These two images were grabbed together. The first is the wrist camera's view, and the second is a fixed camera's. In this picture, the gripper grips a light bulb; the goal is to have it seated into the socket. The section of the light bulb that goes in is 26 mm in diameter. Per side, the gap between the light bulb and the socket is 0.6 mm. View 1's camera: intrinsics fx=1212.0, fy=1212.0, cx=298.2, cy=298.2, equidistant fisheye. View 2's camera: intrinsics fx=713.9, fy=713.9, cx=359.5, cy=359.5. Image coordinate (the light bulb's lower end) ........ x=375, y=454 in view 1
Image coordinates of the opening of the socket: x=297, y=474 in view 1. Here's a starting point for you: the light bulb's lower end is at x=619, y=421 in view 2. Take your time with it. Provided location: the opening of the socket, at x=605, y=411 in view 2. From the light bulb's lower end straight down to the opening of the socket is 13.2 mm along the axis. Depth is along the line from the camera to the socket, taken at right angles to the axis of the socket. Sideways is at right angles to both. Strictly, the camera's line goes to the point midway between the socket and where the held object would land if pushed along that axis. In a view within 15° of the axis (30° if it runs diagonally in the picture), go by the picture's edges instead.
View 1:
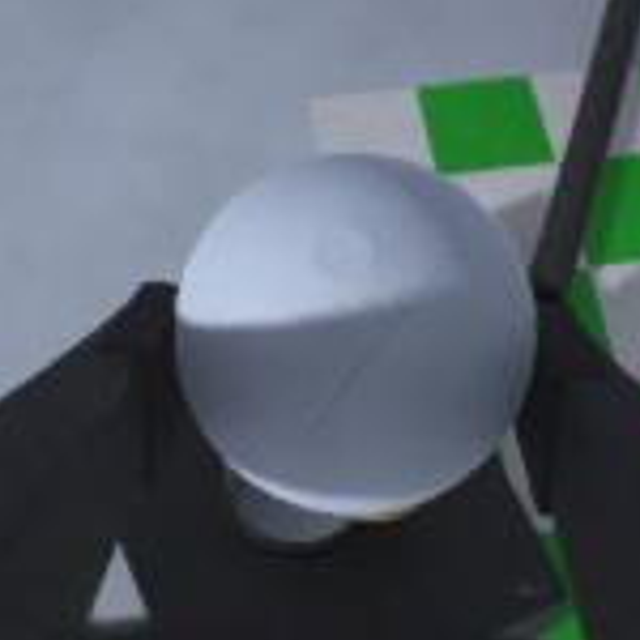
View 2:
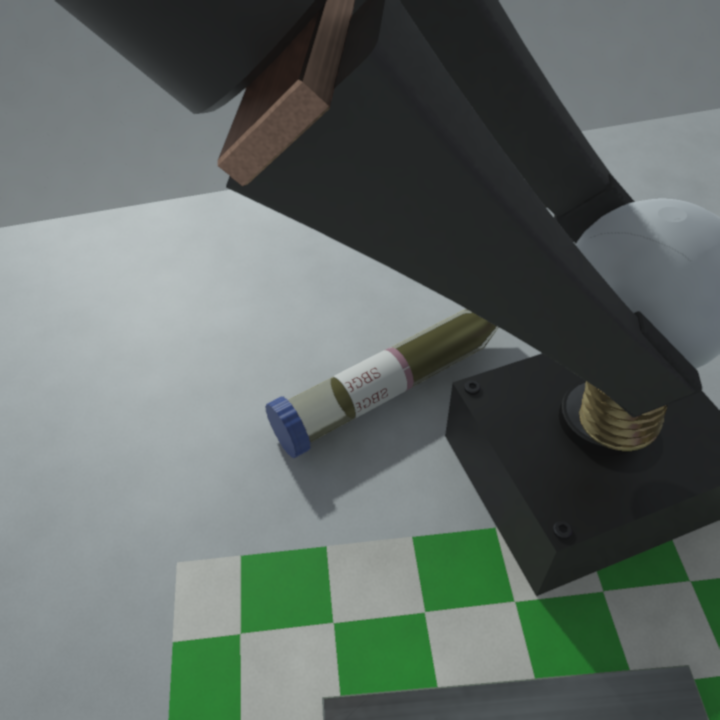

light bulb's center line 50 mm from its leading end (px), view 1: x=357, y=349
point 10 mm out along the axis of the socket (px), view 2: x=612, y=393
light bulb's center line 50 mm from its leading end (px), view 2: x=648, y=306
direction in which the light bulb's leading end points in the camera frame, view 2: [0.09, 0.71, 0.70]
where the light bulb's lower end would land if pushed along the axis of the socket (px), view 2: x=608, y=444
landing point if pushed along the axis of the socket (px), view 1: x=372, y=480

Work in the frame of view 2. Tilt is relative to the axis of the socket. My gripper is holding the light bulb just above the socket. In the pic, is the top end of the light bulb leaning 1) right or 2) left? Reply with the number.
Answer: 2

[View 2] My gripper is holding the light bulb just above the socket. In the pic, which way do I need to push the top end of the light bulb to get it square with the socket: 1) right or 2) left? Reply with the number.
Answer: 1

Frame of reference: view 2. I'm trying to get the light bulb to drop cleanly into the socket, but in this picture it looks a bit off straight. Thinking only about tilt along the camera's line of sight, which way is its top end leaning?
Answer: Away from the camera

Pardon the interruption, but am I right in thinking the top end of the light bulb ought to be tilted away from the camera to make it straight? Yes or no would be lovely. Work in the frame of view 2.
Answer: No

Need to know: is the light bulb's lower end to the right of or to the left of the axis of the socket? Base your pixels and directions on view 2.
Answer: right

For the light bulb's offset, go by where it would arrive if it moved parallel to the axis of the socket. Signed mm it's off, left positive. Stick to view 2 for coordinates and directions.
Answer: -6 mm

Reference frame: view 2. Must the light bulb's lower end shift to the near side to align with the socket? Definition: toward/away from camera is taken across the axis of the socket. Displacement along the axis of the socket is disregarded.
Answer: no
